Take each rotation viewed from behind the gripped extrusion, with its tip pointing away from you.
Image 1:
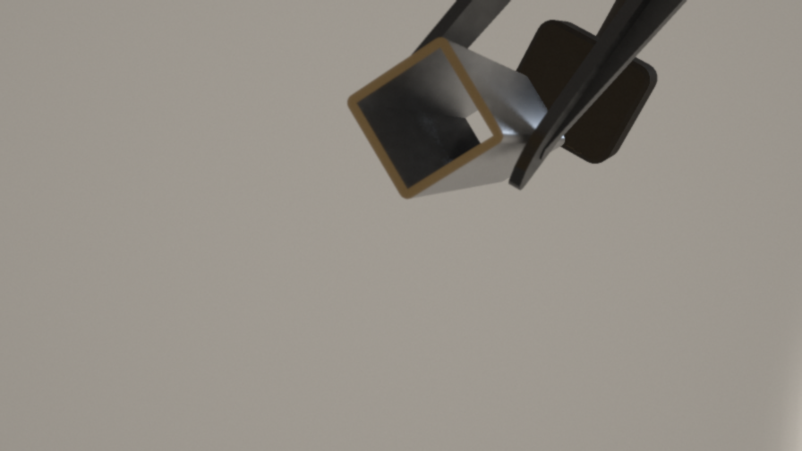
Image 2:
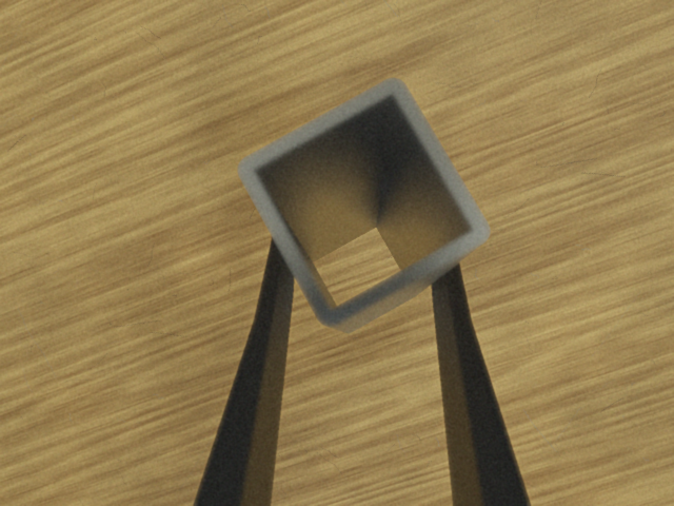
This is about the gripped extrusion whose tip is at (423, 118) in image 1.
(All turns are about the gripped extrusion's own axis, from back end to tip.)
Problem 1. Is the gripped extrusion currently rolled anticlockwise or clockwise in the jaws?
anticlockwise
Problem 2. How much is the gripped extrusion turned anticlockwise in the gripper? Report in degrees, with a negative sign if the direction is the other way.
30
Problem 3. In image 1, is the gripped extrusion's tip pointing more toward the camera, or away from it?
toward
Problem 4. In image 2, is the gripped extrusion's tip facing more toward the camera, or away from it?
away
